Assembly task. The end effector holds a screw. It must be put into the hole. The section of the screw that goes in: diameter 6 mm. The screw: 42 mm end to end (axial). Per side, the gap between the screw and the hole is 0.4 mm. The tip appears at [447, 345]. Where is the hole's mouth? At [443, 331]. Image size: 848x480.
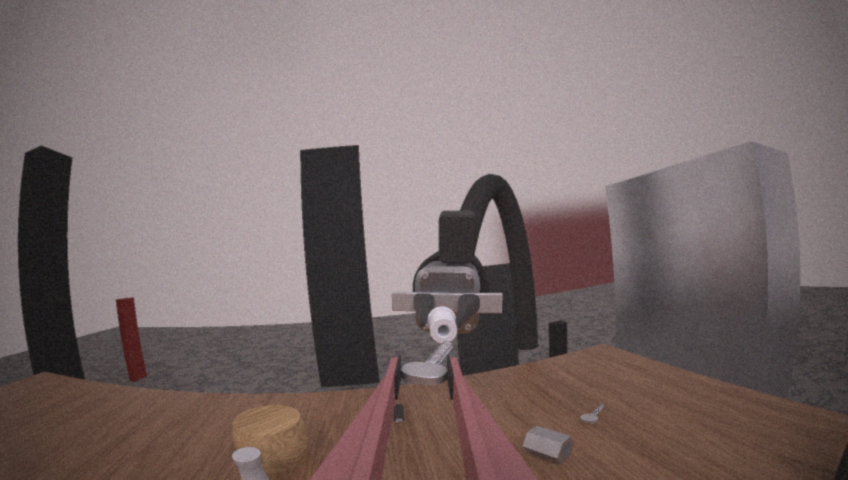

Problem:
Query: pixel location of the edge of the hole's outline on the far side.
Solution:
[444, 336]

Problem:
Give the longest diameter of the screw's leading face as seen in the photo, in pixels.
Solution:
11 px

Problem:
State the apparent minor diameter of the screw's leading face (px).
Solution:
10 px

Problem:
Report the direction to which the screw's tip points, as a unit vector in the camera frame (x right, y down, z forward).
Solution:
[0.34, -0.05, 0.94]

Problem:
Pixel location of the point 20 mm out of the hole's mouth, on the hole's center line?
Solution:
[445, 342]

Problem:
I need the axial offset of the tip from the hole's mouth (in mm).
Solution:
20.5 mm

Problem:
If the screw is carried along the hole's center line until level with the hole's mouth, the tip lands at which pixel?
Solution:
[444, 333]

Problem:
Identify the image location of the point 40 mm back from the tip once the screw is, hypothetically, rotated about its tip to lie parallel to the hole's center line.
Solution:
[453, 377]

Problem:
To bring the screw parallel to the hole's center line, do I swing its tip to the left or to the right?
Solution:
left

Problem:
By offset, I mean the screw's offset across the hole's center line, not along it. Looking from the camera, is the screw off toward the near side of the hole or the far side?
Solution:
Far side

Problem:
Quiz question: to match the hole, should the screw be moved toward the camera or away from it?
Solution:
Toward it
